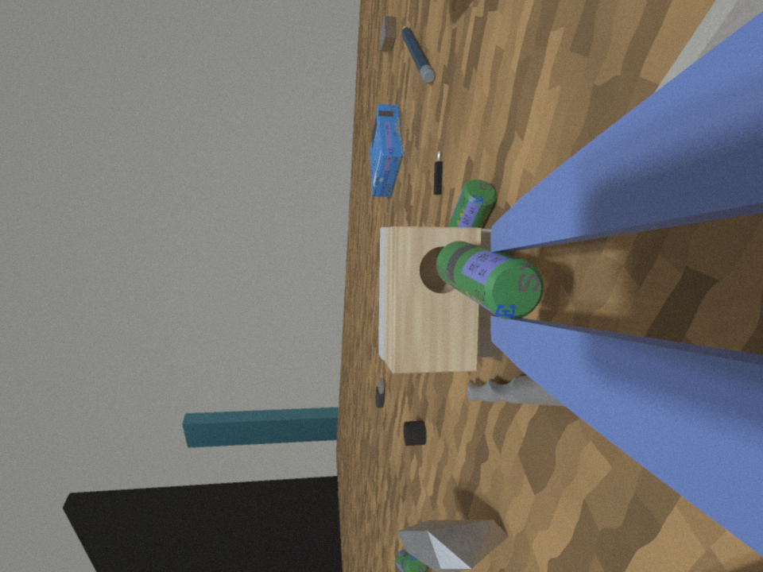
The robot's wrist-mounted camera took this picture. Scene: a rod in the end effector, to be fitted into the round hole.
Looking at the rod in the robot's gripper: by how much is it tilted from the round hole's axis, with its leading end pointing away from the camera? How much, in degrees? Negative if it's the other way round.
-1.0
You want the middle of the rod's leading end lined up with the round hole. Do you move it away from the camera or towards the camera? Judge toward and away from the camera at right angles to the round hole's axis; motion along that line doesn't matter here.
towards
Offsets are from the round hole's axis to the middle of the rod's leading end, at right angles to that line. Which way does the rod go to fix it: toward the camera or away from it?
Toward the camera, 1.2 mm.
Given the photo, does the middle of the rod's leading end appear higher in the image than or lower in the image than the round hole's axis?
higher
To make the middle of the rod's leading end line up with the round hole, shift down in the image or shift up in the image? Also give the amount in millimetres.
down, 3.2 mm
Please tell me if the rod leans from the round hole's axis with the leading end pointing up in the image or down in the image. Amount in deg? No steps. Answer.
up, 5.9 degrees
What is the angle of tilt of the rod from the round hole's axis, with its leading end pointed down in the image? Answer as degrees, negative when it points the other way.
-5.9
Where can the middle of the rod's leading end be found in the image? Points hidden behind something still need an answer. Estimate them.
(457, 263)
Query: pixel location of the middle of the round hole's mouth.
(442, 270)
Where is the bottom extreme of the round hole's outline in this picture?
(438, 293)
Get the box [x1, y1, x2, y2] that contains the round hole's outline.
[419, 246, 464, 293]
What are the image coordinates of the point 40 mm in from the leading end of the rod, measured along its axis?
(508, 286)
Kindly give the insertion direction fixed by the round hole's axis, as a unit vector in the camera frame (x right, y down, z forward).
[-0.15, -0.09, 0.98]
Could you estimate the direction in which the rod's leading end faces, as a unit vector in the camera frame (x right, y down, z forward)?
[-0.15, -0.19, 0.97]
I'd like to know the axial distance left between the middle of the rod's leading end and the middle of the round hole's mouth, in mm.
10.9 mm
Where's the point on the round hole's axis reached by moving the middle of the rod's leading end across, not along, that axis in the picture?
(451, 272)
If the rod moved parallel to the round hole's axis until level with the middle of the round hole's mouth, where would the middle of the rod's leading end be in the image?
(447, 261)
